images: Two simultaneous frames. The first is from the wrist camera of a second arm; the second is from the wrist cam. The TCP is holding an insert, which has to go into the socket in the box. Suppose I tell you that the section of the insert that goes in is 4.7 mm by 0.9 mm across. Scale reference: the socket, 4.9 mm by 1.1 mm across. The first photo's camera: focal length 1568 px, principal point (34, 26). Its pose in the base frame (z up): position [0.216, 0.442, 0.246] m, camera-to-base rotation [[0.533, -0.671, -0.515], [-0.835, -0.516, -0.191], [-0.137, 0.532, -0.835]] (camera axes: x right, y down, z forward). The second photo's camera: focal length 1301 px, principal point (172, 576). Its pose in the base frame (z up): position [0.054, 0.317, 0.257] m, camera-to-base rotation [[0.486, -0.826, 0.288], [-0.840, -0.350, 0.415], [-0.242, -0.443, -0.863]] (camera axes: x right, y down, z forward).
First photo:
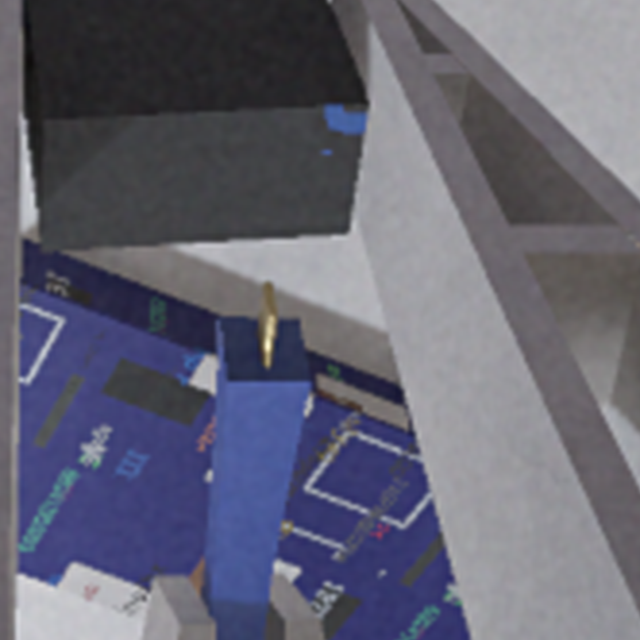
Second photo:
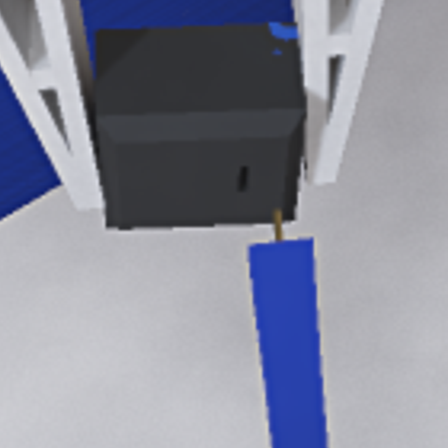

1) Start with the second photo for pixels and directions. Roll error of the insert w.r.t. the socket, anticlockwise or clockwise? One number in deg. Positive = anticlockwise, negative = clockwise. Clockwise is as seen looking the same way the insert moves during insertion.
6

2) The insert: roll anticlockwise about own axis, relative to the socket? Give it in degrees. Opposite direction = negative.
6

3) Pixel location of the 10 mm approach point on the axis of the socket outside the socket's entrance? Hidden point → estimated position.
(248, 244)

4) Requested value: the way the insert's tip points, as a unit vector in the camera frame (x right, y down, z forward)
[-0.04, -0.89, 0.45]

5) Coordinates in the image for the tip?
(277, 222)

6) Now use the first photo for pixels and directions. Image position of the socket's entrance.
(234, 181)

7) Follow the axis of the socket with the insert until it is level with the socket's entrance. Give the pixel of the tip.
(282, 213)

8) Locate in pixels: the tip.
(270, 297)

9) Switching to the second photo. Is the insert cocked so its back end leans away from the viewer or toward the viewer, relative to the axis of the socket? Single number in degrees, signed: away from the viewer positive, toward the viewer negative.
-3

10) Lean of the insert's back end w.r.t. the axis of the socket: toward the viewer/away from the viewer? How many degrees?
toward, 3 deg

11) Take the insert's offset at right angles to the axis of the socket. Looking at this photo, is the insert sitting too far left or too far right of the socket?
It's sitting too far right.

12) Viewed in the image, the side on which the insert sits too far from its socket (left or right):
Right

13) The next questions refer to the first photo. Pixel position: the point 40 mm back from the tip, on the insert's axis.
(235, 583)

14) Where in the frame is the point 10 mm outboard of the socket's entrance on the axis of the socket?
(225, 263)

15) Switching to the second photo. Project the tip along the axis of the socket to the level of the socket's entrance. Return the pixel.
(271, 154)

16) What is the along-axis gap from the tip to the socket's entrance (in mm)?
10.2 mm

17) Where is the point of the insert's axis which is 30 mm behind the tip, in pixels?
(298, 436)

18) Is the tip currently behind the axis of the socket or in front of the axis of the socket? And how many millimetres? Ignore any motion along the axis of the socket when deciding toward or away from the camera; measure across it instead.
in front, 3.9 mm

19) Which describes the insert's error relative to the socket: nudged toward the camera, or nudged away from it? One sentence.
It's nudged toward the camera.

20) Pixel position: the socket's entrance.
(243, 179)

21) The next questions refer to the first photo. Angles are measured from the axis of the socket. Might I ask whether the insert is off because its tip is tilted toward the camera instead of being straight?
No
